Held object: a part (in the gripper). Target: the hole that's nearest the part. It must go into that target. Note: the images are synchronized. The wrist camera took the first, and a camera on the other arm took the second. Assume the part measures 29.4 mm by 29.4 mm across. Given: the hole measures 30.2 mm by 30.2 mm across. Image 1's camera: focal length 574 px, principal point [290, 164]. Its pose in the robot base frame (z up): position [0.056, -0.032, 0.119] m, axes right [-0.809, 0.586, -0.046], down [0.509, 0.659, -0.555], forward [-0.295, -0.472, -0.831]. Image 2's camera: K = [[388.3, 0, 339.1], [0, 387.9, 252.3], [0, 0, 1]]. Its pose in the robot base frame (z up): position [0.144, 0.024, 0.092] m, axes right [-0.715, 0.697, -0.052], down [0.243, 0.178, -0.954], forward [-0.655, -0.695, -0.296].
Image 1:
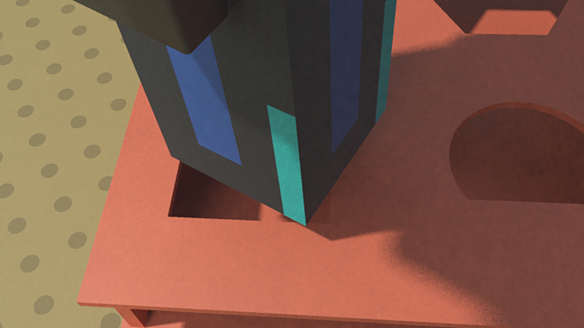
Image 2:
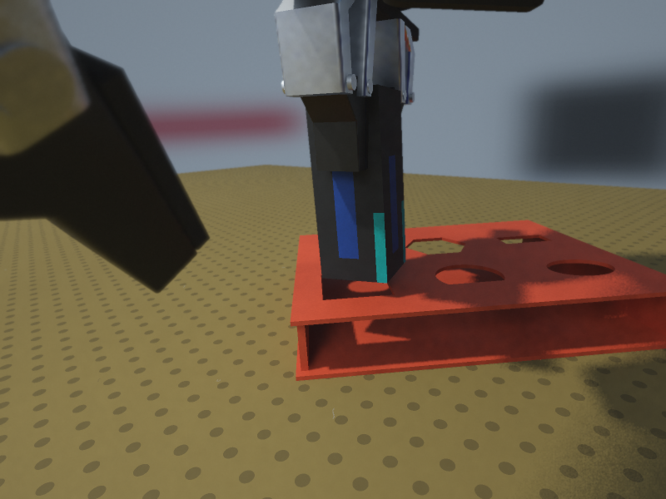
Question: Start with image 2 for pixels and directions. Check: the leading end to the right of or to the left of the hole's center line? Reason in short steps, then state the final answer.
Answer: Leading end at [365, 269], hole at [355, 284]
Gap along the axis ≈ 6.6 mm
Pushed straight in, it lands at [366, 282]
Its miss has a component of 11.1 px right
Scale that way ≈ 2.21 px/mm
Offset = 11.1 / 2.21 = 5.0 mm
=> Right
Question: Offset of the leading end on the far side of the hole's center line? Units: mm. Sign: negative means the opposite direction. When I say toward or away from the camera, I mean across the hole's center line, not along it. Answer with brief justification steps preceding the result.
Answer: Image 2: leading end at [365, 269], hole at [355, 284]
Image 1: leading end at [279, 132], hole at [256, 153]
Let g be the gap along the axis, d the offset away from image 2's camera, and s the offset to the right in image 2
s ≈ 5.0 mm
In image 2 it looks 6.4 mm out along the axis: 0.93 g + 0.37 d - 0.01 s = 6.4
In image 1 it looks 3.1 mm out along the axis: 0.58 g + 0.77 d - 0.28 s = 3.1
Solving: g = 6.6 mm, d = 0.9 mm
=> 0.9
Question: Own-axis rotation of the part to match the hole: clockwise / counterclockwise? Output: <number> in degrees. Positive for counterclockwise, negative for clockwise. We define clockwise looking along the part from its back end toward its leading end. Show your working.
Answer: Across its leading end, its midline runs from [335, 267] to [397, 271]
Matched to the hole, that would run from [333, 272] to [397, 266]
So it's rolled about 28° clockwise
=> 28
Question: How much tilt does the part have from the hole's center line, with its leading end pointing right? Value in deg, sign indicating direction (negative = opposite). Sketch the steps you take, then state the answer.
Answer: Leading end at [365, 269]
30 mm back along its center line: [361, 203]
If it were straight, that would be at [363, 203]
The difference has a component of 1.9 px left
At about 2.34 px/mm, that's 1.9 / 2.34 = 0.8 mm
Its back end leans asin(0.8 / 30) = 2° that way, so its leading end points right
=> 2
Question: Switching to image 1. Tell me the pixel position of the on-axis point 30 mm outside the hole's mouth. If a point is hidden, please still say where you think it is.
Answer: [237, 43]
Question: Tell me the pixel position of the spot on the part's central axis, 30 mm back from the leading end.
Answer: [262, 6]
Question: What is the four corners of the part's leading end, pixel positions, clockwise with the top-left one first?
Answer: [259, 57], [385, 109], [305, 226], [171, 156]
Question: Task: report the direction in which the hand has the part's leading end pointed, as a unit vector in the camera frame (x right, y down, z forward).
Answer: [0.07, 0.57, 0.82]
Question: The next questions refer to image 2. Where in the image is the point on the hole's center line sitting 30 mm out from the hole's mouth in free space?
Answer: [352, 219]
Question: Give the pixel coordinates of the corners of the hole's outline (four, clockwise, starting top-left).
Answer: [320, 275], [382, 270], [394, 294], [322, 300]
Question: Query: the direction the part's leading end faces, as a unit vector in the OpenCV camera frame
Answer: [0.08, 0.96, 0.28]
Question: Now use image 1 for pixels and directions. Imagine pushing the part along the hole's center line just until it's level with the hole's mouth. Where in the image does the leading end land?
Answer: [282, 152]
